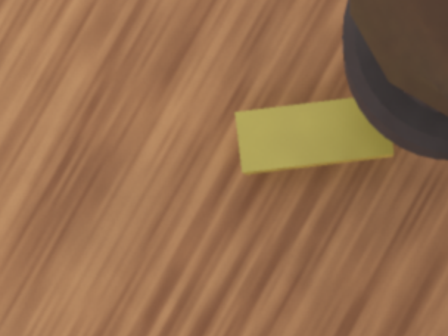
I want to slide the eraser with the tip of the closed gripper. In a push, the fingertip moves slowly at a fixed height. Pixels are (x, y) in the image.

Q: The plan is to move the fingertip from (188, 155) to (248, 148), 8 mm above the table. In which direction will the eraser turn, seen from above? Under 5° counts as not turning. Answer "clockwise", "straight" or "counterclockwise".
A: straight
